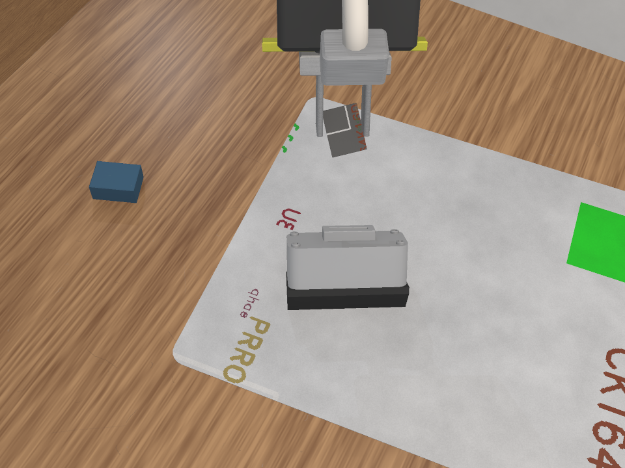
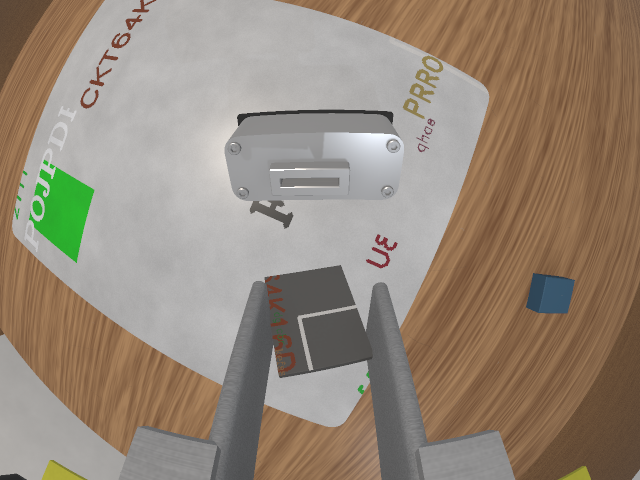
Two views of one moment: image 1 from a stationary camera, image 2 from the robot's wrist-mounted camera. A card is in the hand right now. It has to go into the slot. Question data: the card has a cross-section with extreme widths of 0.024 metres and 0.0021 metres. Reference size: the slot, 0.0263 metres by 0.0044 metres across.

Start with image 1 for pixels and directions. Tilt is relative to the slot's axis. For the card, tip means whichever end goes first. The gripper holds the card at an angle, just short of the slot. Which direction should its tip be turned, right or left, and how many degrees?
Left, 13 degrees

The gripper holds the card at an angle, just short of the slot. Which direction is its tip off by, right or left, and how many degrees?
Right, 13 degrees

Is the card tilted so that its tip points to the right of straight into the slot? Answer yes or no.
yes
